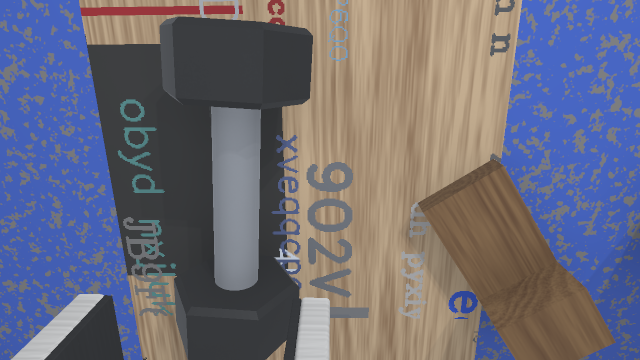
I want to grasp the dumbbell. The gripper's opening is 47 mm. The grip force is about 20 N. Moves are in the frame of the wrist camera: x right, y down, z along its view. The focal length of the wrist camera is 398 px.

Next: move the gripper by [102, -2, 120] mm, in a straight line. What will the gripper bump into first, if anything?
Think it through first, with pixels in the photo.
Path of the gripper's tip: [206, 330] to [445, 247]
Height above the table: 139 mm to 22 mm
Nothing is in the way.
Answer: Nothing

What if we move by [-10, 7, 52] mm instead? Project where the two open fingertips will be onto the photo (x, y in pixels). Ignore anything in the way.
[161, 298] and [278, 300]

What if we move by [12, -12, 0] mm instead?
[163, 282] and [338, 285]

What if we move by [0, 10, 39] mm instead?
[173, 316] and [300, 319]
